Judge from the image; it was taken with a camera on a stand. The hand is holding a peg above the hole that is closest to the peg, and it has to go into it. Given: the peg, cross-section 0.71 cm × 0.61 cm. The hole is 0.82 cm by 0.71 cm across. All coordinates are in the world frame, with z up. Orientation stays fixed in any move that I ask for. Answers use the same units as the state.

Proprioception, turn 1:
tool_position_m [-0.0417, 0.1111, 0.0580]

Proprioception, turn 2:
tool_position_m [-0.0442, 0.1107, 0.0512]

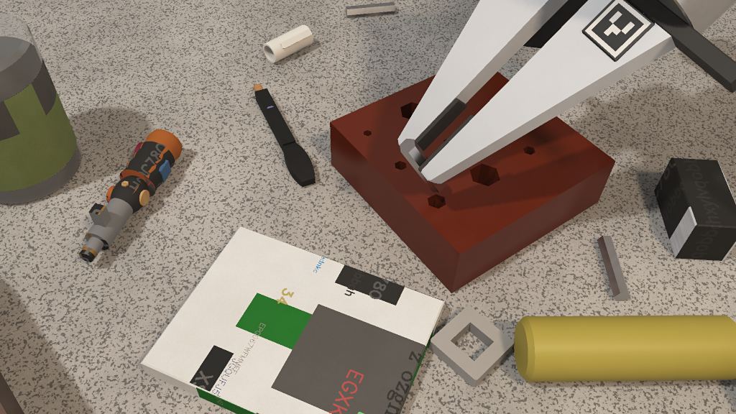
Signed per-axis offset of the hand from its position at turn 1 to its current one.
[-0.0025, -0.0004, -0.0068]
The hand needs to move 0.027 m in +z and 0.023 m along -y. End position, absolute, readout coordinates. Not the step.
[-0.0442, 0.0877, 0.0782]
